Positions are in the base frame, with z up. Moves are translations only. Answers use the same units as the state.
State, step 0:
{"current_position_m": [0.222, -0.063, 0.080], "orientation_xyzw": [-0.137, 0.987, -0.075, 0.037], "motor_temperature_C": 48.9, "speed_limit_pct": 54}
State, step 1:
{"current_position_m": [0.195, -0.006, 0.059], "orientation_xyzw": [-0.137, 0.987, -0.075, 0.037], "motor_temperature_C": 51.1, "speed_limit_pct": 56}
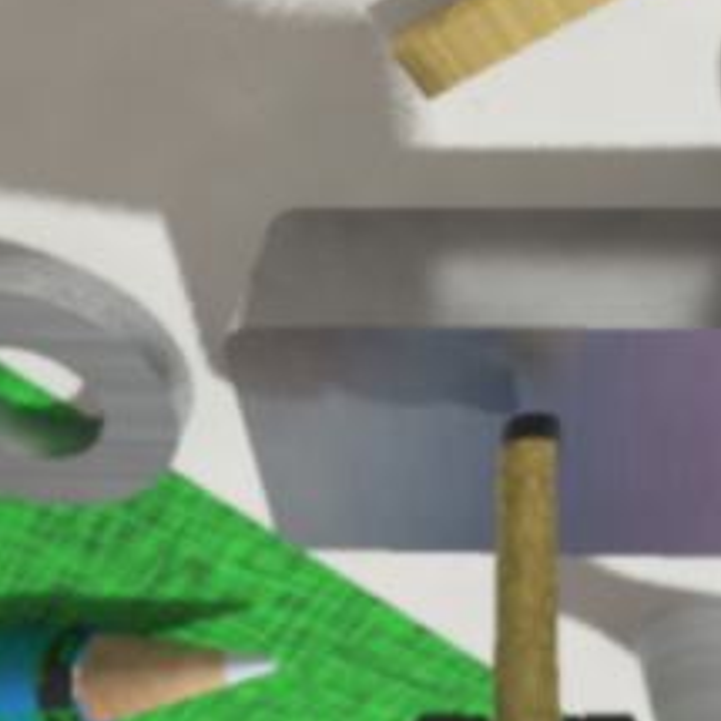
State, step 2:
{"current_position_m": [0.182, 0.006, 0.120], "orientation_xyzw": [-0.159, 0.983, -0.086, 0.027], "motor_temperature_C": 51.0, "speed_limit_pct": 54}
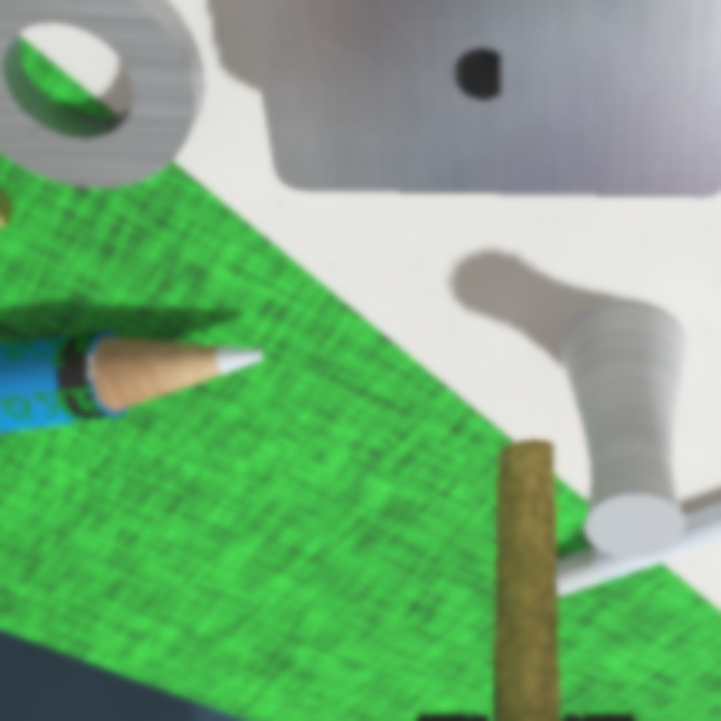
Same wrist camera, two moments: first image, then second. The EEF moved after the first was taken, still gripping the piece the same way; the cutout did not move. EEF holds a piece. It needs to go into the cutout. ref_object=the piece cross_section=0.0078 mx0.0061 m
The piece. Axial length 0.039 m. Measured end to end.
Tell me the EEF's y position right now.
0.006 m

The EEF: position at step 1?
[0.195, -0.006, 0.059]

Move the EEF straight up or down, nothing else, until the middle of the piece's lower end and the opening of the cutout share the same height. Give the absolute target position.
[0.182, 0.006, 0.051]

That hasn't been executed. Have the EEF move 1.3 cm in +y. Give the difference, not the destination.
[0.000, 0.013, 0.000]
